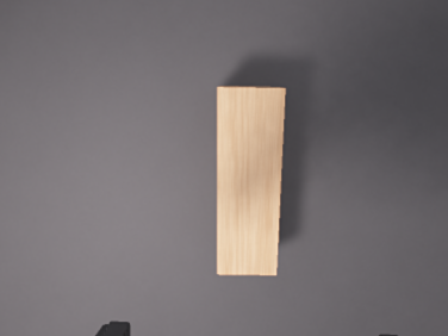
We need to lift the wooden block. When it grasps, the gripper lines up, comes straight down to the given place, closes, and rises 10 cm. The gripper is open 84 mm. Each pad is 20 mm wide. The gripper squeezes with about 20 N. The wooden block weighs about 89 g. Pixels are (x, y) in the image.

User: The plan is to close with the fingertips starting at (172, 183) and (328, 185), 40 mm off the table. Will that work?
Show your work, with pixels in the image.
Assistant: Way in: clear.
The fingers overlap it by 4 mm from their tips.
Width at the pads: 33 mm
Once gripped, the pads press on it head-on.
Weight: about 89 g
Center of mass: (248, 179), 1 mm horizontally from the middle of where it's gripped
The pads can hold that.
Answer: Yes
